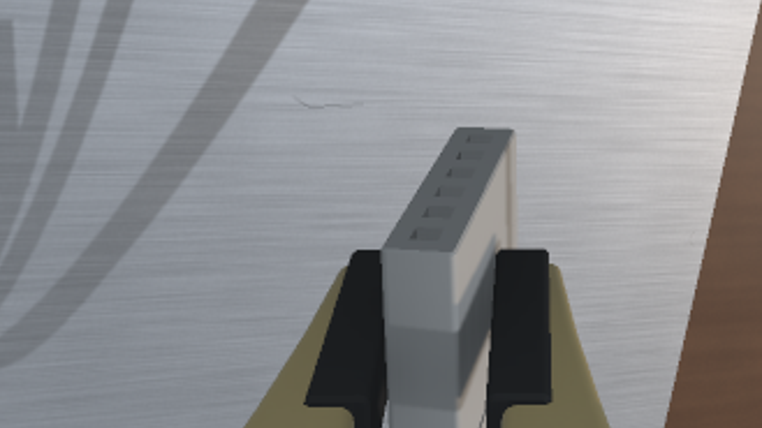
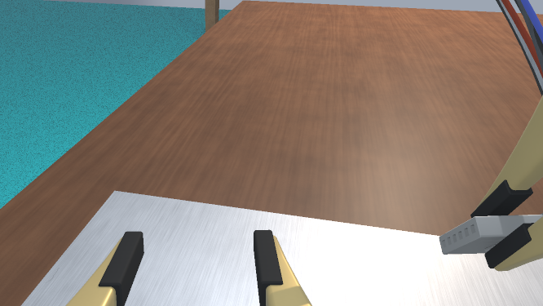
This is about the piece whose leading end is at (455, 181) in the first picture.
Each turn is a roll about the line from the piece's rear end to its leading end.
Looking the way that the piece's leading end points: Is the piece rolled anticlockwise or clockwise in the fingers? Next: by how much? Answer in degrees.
anticlockwise, 9°

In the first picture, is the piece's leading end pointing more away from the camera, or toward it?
toward

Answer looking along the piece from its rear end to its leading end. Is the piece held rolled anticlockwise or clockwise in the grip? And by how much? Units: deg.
anticlockwise, 9°
